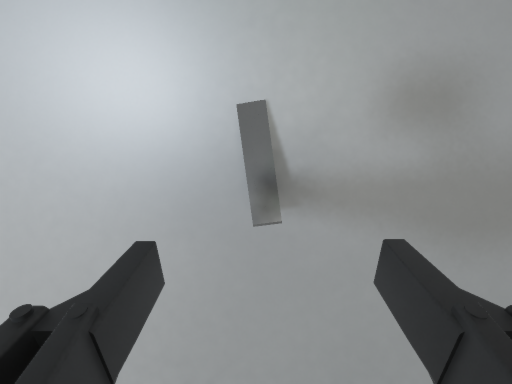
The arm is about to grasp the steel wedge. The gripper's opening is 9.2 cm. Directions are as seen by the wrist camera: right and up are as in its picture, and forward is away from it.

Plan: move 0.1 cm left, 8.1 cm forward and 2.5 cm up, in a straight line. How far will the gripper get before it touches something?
All the way
